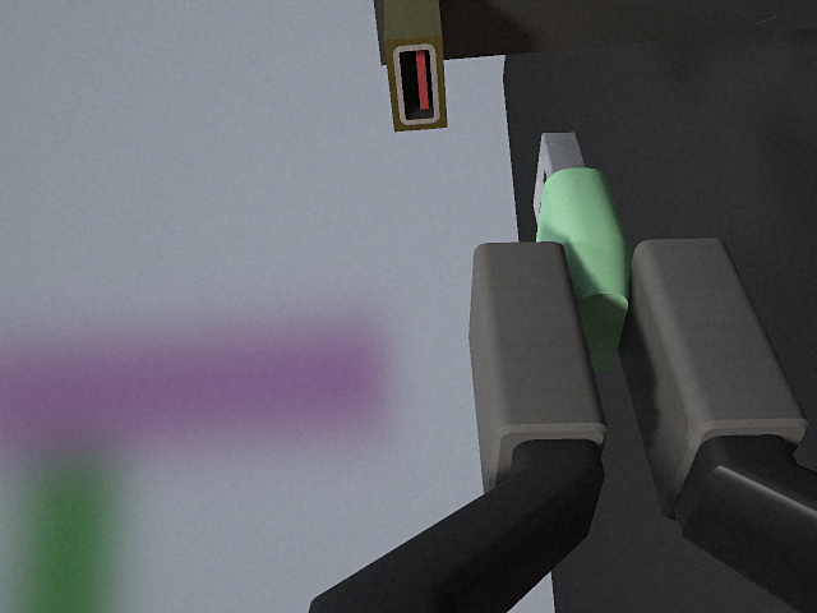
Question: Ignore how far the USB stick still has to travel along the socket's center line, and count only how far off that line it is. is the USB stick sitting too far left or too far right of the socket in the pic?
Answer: too far right

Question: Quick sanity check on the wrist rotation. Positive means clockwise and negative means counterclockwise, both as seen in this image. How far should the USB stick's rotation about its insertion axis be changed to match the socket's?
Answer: -4°
